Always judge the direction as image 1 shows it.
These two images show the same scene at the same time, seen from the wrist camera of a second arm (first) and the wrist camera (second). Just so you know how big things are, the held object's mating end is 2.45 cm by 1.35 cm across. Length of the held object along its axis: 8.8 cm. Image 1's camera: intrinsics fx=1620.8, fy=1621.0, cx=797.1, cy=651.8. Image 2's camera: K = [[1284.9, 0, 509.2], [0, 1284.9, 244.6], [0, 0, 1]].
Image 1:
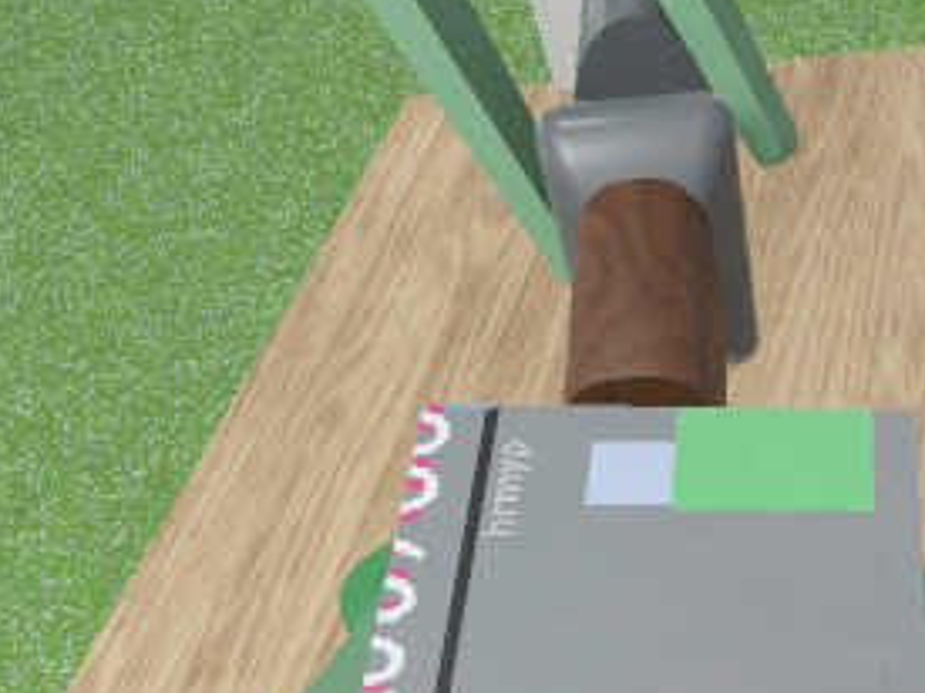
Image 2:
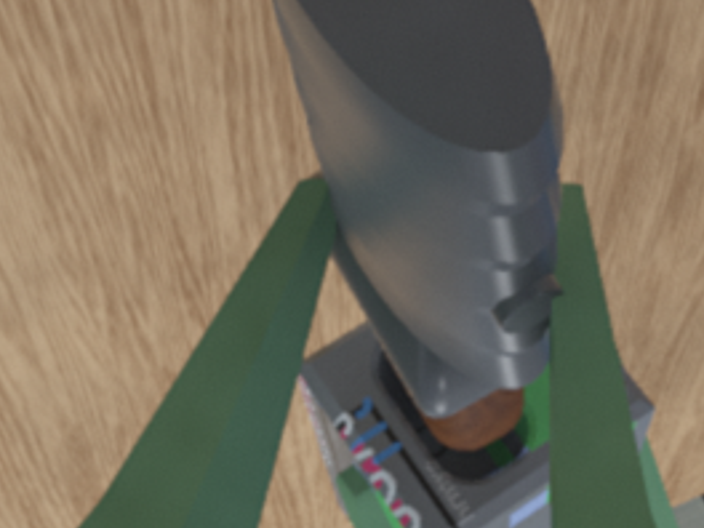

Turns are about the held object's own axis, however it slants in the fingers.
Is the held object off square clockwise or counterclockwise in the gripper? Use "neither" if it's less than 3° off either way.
clockwise
